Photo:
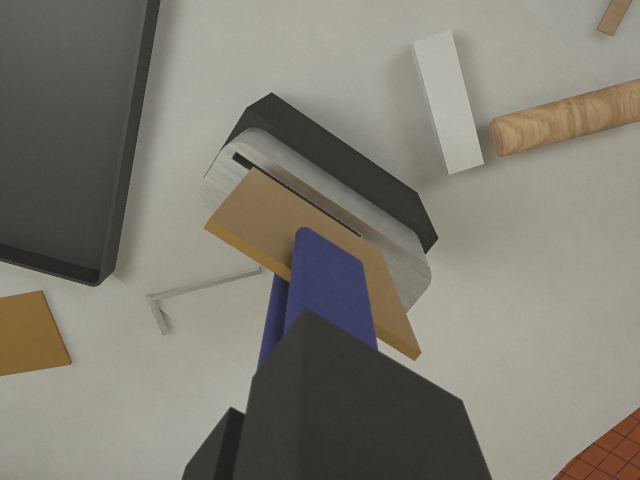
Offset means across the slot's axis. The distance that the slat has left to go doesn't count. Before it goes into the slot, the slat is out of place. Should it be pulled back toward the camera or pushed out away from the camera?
Pulled back
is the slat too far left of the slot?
no
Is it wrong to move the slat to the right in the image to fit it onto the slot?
Yes
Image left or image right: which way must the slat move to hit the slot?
Image left
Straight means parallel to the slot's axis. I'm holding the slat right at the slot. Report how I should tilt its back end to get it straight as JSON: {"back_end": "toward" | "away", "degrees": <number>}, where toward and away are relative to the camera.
{"back_end": "away", "degrees": 5}
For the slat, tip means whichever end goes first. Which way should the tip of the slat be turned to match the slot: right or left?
Right
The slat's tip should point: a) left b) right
b
